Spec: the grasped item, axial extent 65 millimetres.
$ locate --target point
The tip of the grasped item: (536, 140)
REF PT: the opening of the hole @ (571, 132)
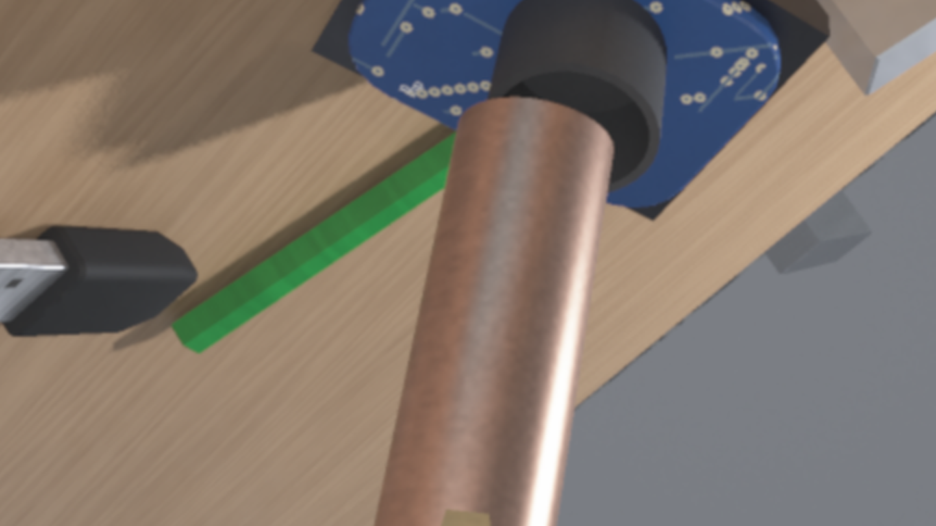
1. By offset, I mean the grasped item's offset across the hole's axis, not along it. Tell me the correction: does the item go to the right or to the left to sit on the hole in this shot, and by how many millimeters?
To the right, 3.9 millimeters
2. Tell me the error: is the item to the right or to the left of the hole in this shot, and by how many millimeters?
To the left, 3.9 millimeters
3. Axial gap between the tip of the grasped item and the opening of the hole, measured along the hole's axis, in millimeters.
4.0 mm
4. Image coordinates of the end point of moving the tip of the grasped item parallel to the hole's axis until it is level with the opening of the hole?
(540, 117)
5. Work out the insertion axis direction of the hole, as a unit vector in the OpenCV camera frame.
[0.02, -0.74, 0.67]
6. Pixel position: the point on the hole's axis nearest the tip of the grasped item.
(568, 155)
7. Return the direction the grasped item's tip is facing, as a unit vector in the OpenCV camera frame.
[0.09, -0.91, 0.42]
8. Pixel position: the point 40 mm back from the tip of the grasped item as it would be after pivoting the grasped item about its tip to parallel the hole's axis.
(484, 420)
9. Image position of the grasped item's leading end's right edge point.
(612, 154)
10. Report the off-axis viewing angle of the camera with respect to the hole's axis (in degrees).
42.2°
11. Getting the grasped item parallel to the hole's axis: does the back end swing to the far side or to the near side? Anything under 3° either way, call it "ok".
near side
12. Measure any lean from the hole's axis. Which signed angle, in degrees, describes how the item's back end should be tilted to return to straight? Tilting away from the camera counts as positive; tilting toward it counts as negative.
-17.8°
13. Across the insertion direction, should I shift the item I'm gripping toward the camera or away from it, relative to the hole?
I should shift it away from the camera.
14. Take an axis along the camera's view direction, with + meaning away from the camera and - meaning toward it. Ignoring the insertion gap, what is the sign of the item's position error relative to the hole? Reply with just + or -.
-
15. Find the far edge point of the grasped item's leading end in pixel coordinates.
(531, 176)
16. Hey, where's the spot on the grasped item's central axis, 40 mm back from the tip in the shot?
(476, 472)
